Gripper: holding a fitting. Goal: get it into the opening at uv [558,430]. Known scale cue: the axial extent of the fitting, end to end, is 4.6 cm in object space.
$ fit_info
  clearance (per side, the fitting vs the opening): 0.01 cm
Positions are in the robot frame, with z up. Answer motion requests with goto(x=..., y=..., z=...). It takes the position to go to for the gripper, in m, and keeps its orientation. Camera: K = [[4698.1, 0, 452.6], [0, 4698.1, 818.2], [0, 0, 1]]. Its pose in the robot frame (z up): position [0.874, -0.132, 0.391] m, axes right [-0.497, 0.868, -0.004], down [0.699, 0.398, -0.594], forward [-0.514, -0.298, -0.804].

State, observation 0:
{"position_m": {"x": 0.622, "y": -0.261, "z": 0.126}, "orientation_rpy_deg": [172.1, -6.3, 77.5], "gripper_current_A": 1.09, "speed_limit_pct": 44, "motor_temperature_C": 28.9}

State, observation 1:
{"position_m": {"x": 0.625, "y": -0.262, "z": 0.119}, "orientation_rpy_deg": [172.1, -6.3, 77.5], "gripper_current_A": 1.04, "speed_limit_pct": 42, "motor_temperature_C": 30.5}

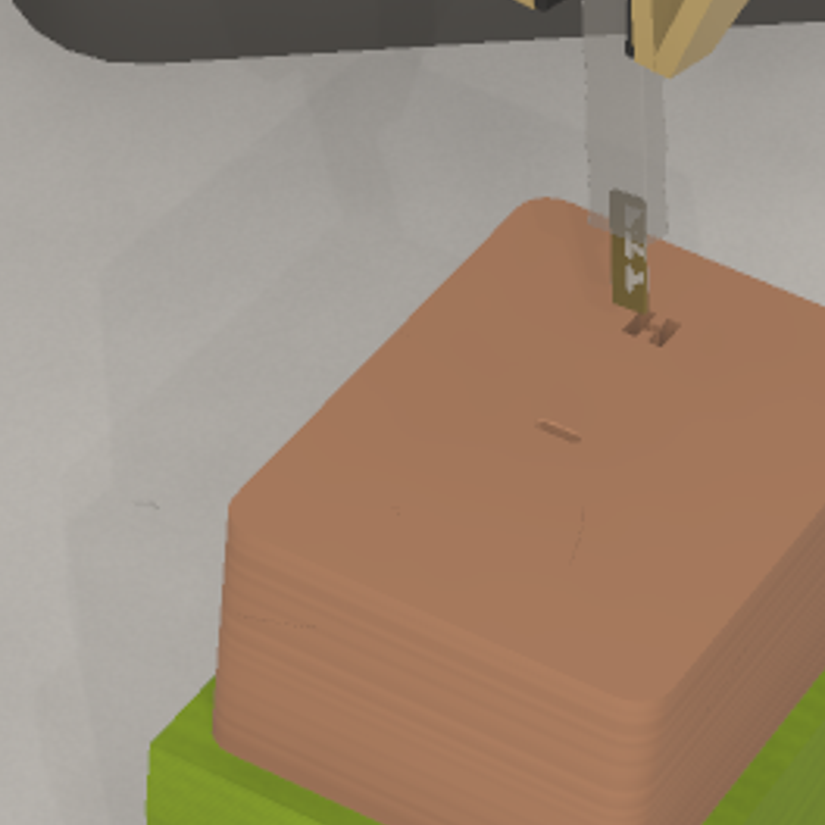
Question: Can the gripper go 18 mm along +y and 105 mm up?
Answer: goto(x=0.625, y=-0.244, z=0.224)
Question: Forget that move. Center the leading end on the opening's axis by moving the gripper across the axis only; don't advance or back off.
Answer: goto(x=0.635, y=-0.263, z=0.121)
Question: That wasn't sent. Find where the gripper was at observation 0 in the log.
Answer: {"x": 0.622, "y": -0.261, "z": 0.126}
